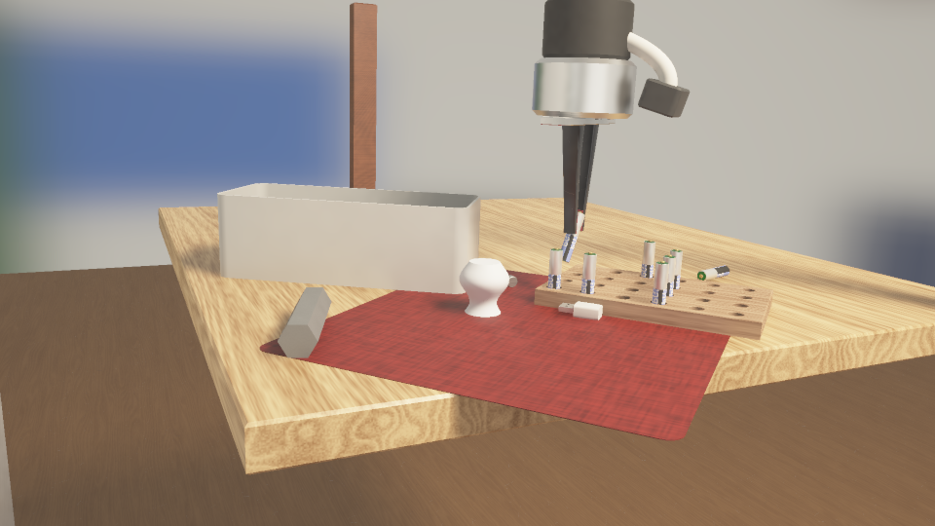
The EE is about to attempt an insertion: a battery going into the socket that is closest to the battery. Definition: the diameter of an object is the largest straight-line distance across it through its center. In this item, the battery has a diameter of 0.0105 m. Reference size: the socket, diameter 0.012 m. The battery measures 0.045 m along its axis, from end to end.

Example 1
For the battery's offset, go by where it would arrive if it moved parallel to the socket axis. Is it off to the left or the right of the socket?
left
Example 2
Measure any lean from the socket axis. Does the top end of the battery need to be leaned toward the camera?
Yes
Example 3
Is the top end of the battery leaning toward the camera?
No
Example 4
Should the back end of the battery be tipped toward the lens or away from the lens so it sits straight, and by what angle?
Toward the lens, 15°
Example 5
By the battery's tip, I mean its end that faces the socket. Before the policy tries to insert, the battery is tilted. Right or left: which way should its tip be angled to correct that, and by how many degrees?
Right, 15 degrees
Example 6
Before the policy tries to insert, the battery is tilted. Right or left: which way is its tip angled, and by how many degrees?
Left, 15 degrees
